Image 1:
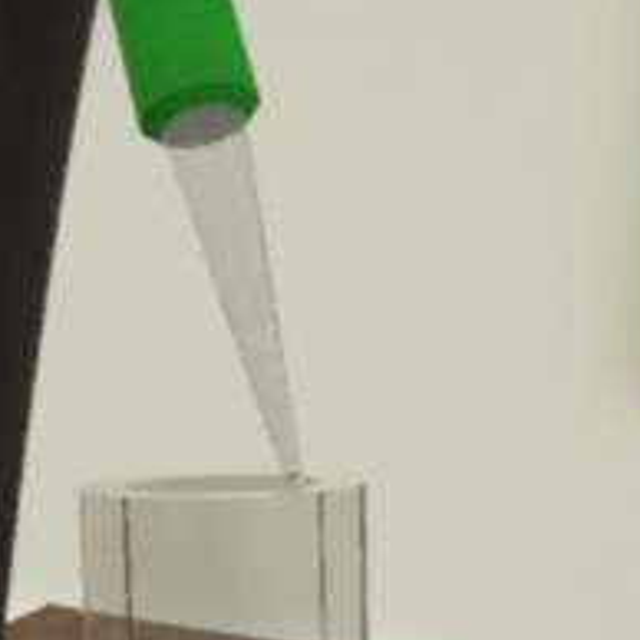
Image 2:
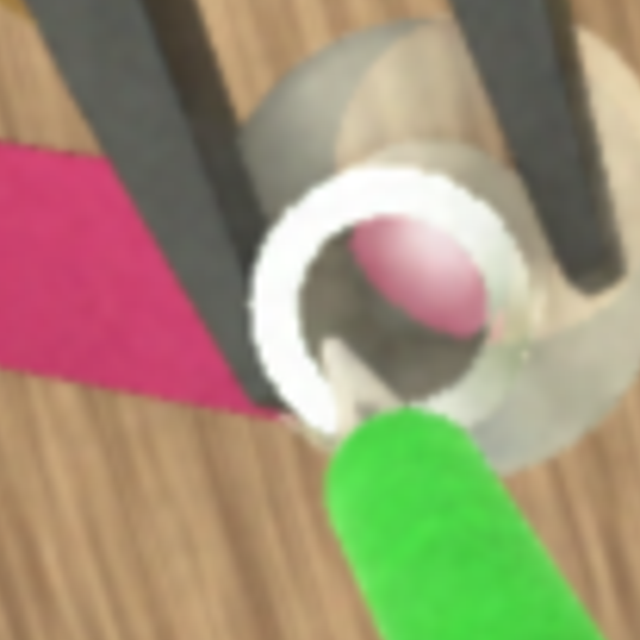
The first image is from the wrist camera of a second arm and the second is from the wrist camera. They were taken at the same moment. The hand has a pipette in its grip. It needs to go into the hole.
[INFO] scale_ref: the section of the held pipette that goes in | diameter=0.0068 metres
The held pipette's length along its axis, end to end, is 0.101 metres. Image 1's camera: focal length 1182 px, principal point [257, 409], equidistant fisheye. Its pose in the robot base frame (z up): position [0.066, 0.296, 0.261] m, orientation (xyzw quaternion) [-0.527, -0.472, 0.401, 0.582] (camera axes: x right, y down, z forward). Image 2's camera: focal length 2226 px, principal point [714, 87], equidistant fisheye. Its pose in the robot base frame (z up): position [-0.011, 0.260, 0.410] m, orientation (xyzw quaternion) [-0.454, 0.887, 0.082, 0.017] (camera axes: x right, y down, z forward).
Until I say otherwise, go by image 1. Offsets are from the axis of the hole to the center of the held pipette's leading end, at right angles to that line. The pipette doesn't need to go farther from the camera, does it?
No, it doesn't.

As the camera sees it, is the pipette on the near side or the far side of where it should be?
the far side

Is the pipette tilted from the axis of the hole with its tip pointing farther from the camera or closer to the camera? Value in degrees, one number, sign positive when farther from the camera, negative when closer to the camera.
-14

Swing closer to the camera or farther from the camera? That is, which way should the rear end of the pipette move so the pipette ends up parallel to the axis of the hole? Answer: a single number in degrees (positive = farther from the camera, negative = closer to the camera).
-14

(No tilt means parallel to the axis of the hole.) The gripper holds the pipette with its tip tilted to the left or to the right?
The tip is tilted to the right.

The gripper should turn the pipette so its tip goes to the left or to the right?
So the tip goes to the left.
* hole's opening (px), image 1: [222, 483]
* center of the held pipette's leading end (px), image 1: [293, 475]
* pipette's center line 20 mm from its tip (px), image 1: [228, 224]
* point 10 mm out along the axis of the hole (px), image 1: [218, 344]
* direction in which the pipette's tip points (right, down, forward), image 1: [0.24, 0.95, -0.20]
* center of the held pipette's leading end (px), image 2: [331, 347]
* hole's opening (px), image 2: [391, 311]
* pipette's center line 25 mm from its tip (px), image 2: [391, 460]
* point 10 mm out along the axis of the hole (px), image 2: [374, 332]
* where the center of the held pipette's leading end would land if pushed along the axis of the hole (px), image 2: [332, 346]
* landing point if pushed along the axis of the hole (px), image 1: [293, 480]
